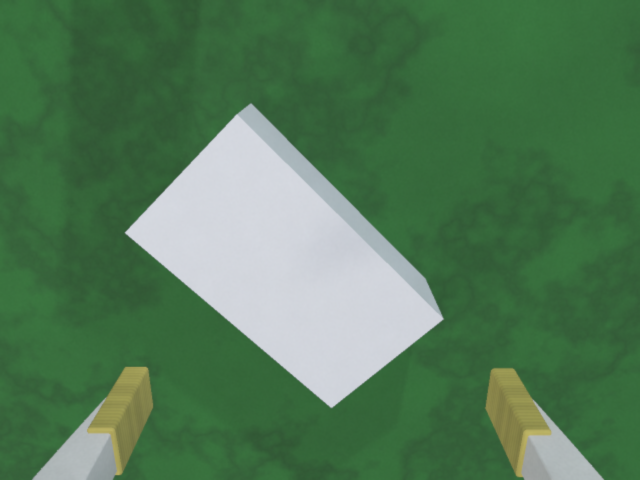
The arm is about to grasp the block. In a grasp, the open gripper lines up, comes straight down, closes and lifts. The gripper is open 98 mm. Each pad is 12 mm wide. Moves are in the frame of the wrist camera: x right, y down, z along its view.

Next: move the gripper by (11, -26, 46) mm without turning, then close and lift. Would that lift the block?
No

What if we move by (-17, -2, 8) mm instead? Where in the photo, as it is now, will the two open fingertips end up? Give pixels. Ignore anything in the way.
(103, 375) and (423, 376)

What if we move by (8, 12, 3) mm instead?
(180, 424) and (509, 426)

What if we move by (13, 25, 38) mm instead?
(220, 427) and (488, 428)

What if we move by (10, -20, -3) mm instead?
(182, 321) and (525, 322)
